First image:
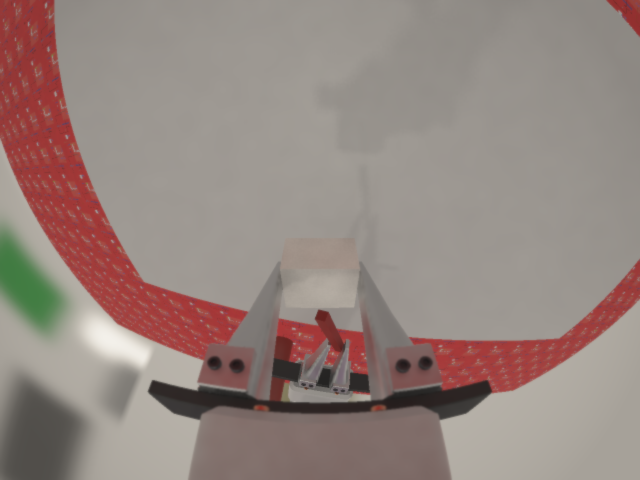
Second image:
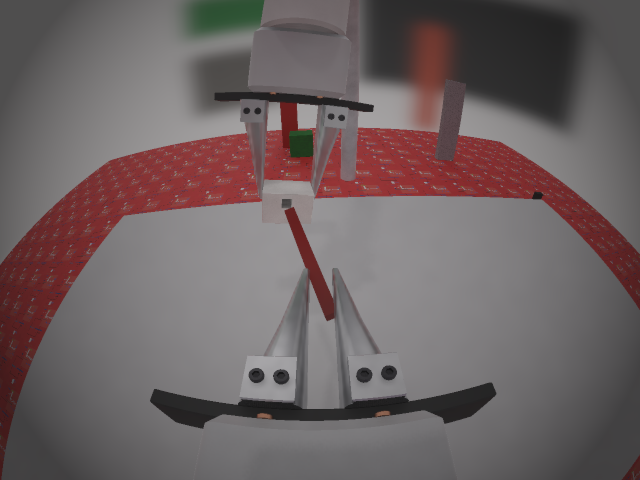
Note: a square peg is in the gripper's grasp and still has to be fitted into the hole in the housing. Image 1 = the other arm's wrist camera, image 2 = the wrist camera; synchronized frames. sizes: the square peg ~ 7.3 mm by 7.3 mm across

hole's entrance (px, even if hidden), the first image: [318, 297]
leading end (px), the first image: [321, 315]
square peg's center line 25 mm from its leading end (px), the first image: [328, 328]
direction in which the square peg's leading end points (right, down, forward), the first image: [-0.21, -0.63, -0.75]
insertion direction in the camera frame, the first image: [0.00, -0.80, -0.61]
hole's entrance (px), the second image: [286, 203]
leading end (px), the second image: [290, 212]
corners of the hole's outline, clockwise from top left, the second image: [282, 198], [292, 199], [291, 208], [281, 208]
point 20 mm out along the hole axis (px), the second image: [287, 215]
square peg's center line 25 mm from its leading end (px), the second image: [299, 236]
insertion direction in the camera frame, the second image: [-0.15, -0.54, 0.83]
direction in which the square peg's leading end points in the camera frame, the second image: [-0.33, -0.69, 0.64]
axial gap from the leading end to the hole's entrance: 17 mm
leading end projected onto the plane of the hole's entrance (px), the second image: [289, 202]
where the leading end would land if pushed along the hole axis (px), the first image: [321, 298]

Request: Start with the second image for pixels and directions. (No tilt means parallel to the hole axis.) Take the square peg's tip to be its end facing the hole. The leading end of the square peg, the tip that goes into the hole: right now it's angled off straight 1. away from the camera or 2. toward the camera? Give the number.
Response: 2

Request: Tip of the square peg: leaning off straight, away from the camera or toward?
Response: Toward

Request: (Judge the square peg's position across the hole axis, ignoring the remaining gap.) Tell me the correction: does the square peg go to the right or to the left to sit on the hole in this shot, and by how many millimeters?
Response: To the left, 2 millimeters

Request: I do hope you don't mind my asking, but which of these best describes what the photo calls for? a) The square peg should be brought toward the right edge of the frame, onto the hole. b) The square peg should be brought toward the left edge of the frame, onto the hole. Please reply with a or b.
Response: b

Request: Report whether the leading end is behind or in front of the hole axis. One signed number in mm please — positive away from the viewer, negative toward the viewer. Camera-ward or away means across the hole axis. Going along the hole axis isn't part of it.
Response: -1

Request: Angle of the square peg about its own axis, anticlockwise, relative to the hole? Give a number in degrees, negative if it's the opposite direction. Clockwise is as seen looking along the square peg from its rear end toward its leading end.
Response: 22

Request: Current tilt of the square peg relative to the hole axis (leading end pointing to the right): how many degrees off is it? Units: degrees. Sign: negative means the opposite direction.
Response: -10

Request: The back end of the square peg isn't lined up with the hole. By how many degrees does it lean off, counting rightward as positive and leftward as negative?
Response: +10°

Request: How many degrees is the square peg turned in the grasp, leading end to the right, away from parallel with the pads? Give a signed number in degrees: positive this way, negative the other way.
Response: -18

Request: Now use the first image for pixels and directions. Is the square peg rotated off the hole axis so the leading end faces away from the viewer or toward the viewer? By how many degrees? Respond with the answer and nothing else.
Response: 13 deg toward

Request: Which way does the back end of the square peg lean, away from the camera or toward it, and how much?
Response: Away from the camera, 13 degrees.
